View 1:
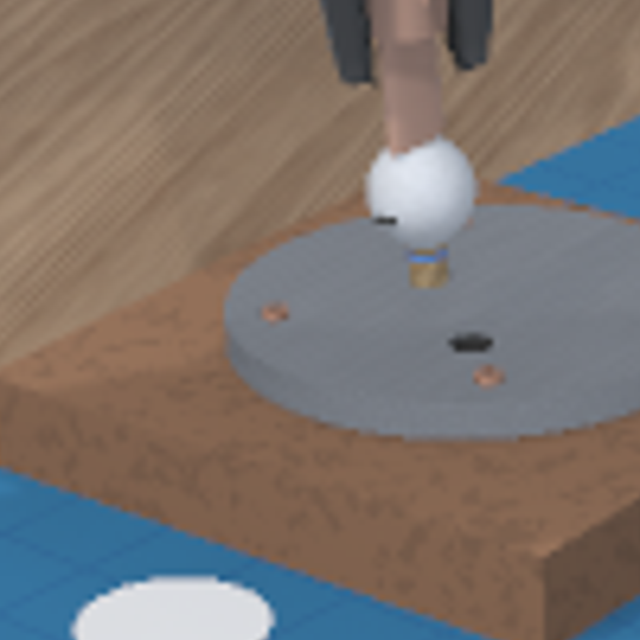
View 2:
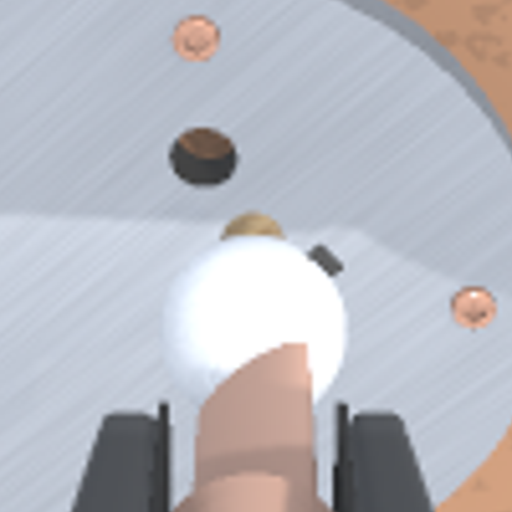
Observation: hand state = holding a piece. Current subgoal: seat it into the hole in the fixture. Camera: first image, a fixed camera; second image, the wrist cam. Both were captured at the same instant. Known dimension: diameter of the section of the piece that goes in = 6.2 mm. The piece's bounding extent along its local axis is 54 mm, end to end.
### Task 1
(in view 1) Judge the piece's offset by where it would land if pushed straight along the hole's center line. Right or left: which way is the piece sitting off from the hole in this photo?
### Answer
left
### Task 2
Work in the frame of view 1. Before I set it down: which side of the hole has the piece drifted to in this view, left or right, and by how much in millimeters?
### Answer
Left, 6.0 millimeters
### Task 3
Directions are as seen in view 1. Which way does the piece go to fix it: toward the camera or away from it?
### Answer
Toward the camera, 2.5 mm.
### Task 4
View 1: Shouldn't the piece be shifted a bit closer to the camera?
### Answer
Yes
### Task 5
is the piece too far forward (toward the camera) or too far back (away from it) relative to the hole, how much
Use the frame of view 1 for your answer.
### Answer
too far back, 2.5 mm
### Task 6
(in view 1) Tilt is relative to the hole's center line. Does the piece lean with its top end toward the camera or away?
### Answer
toward
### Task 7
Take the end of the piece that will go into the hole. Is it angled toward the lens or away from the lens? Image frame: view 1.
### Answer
Away from the lens
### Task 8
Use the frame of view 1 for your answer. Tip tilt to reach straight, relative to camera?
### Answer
2° toward the camera.
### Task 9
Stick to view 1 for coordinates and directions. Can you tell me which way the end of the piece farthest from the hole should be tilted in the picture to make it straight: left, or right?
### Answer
Right
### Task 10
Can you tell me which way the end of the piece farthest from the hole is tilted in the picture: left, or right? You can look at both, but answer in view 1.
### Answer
Left
